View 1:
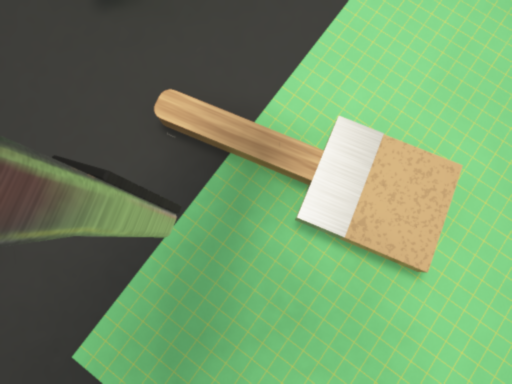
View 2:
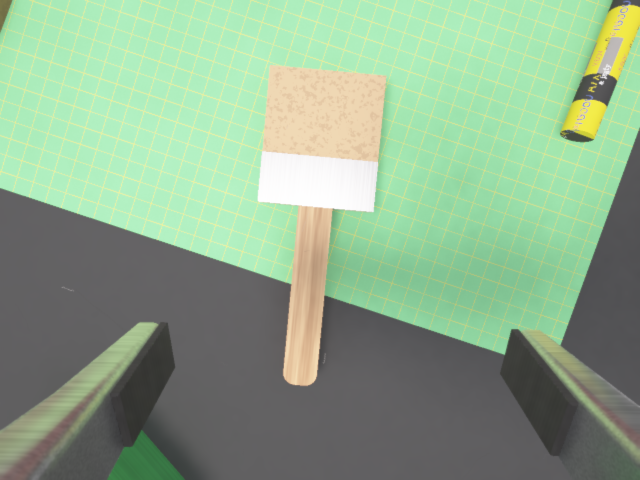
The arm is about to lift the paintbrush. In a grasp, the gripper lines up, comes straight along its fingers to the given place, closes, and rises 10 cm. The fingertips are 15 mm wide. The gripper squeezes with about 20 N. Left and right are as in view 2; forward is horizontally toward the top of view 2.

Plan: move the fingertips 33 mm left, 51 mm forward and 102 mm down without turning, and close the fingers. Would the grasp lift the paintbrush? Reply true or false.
false

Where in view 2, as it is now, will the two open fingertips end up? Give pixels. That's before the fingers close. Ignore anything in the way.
[186, 187] and [349, 190]

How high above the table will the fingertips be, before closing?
9 mm

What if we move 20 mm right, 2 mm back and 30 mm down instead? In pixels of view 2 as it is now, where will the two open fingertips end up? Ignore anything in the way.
[266, 321] and [519, 325]

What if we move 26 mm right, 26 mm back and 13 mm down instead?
[276, 415] and [568, 421]

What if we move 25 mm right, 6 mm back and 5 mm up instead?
[263, 375] and [613, 382]

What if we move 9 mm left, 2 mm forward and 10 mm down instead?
[154, 325] and [454, 331]

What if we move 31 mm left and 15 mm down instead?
[89, 328] and [375, 333]

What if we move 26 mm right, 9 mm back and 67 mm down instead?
[292, 316] and [488, 319]

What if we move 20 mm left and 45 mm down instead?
[167, 306] and [393, 311]

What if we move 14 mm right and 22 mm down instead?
[244, 322] and [514, 327]
